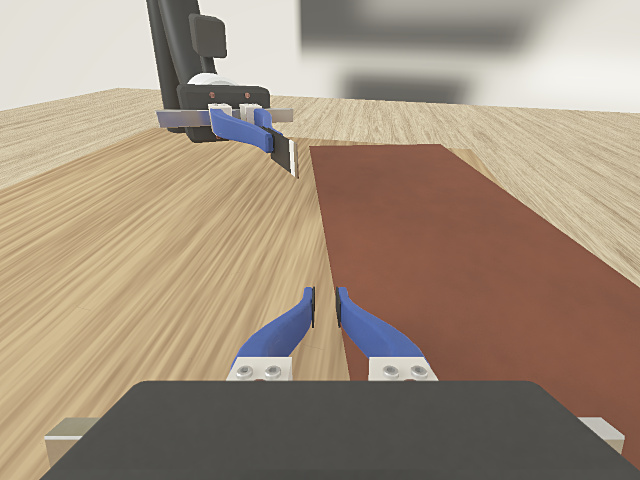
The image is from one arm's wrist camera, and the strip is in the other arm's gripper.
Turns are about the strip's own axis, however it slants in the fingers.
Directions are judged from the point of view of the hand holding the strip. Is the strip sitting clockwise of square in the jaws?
Yes
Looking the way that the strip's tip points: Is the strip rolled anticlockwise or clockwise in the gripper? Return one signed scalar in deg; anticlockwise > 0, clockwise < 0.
-5
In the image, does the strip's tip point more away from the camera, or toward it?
Toward
